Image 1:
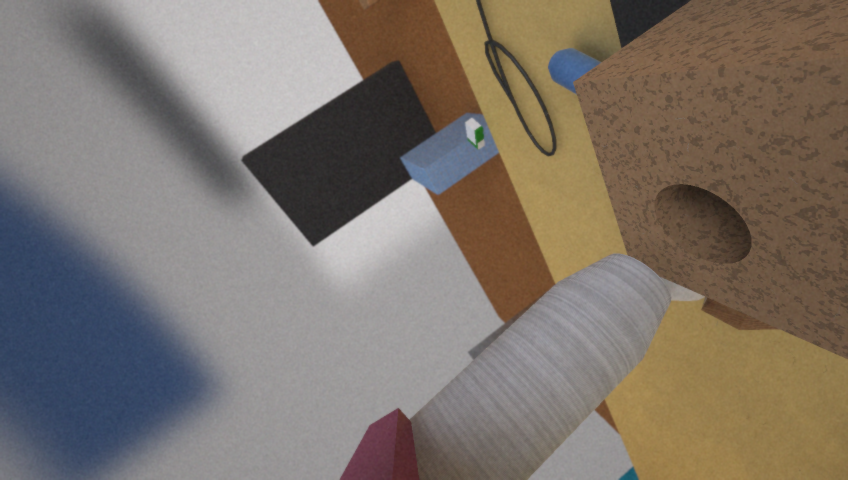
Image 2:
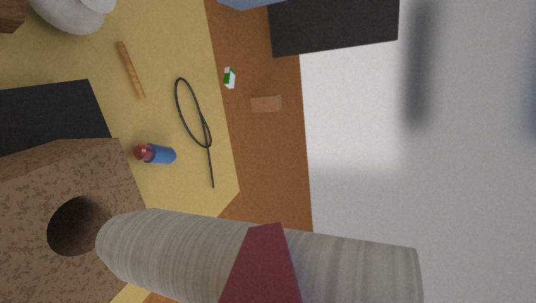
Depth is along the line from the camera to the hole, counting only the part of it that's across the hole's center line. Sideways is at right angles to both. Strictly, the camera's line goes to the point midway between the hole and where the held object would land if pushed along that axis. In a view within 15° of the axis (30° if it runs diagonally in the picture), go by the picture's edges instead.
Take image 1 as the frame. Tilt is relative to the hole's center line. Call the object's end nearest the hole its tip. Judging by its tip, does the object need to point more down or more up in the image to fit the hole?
down
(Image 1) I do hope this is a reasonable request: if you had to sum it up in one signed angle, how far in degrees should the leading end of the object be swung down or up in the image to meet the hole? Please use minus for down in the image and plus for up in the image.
-5°
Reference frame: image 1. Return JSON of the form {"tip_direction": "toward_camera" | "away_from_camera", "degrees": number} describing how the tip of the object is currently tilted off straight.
{"tip_direction": "away_from_camera", "degrees": 2}
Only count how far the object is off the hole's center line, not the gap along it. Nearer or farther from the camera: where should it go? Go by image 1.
farther
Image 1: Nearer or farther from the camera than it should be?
nearer
